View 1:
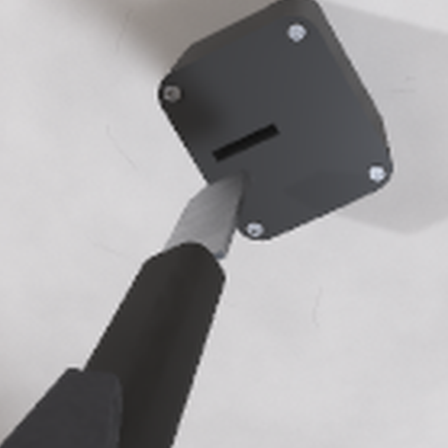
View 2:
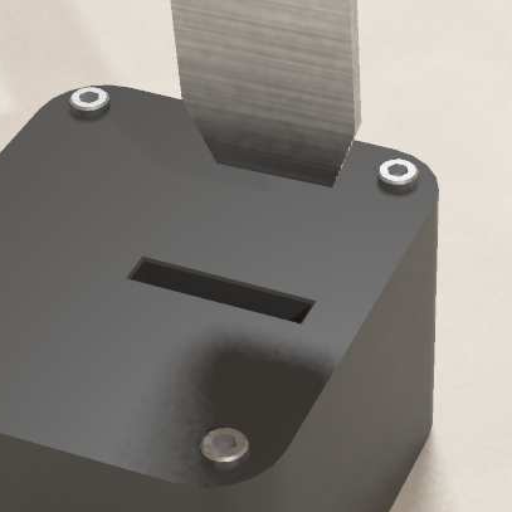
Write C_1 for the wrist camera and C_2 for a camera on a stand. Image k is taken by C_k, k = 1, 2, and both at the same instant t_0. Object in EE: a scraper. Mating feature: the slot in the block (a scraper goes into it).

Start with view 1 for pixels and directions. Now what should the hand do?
Tilt the scraper's tail end 2° away from the camera, pivoting on its tip. Shift the scraper 0.24 cm right and 0.60 cm toward the camera. Then push it straight in.

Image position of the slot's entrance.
[245, 143]

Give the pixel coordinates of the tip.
[224, 179]

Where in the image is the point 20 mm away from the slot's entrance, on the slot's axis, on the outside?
[237, 169]

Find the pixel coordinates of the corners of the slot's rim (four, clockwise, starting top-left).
[211, 152], [273, 123], [279, 133], [217, 162]

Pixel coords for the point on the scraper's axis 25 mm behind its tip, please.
[209, 215]

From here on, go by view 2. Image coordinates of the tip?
[275, 172]

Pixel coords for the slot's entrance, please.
[220, 289]

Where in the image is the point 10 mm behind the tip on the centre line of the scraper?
[269, 94]

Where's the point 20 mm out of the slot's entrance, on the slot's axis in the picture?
[209, 138]

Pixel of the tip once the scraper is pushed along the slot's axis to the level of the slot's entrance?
[280, 288]

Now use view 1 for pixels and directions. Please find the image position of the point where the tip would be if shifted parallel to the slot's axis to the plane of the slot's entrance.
[231, 159]

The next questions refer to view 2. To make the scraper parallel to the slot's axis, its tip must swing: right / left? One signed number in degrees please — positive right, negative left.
-1

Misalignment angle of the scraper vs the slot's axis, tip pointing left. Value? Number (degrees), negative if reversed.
-1

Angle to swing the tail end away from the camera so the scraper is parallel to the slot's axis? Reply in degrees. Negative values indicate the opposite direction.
2
